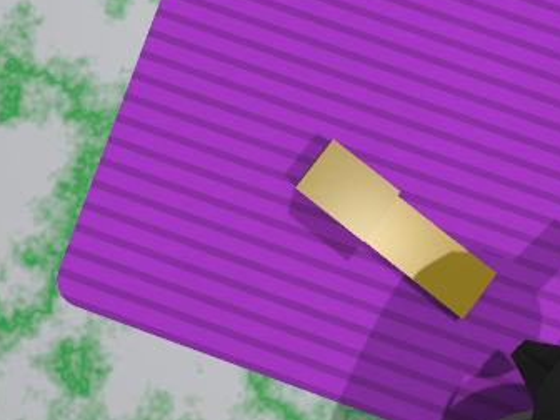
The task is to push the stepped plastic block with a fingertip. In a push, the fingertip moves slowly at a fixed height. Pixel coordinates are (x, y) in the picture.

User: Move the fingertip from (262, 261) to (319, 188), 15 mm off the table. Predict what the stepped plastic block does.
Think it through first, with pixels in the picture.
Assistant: In the picture, it goes mostly up.
The center of mass is at (369, 209).
The push's line passes left of the center of mass.
Pushing up, left of the center of mass, turns it clockwise.
Answer: It slides, and turns clockwise by about 15° (seen from above).
